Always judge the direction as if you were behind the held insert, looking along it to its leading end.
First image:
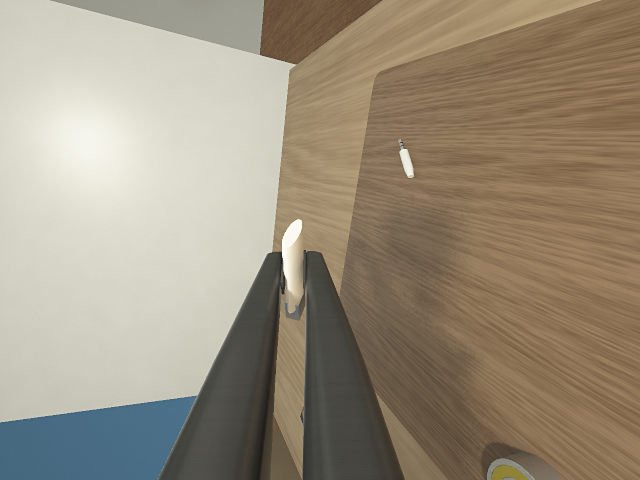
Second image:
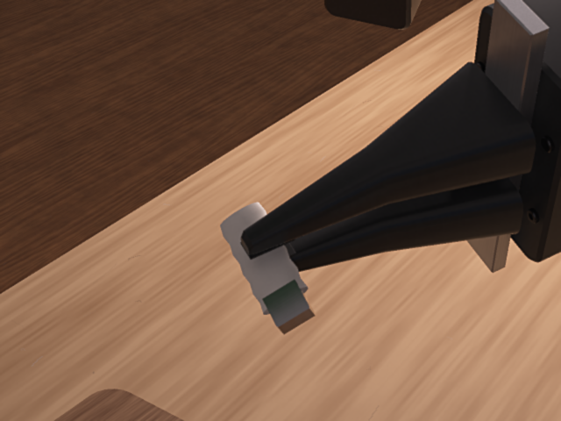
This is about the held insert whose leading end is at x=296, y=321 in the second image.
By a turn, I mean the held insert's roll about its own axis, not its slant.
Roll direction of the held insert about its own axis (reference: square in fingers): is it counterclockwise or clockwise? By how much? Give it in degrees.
clockwise, 19 deg
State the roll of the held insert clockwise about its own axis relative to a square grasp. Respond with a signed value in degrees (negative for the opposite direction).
19
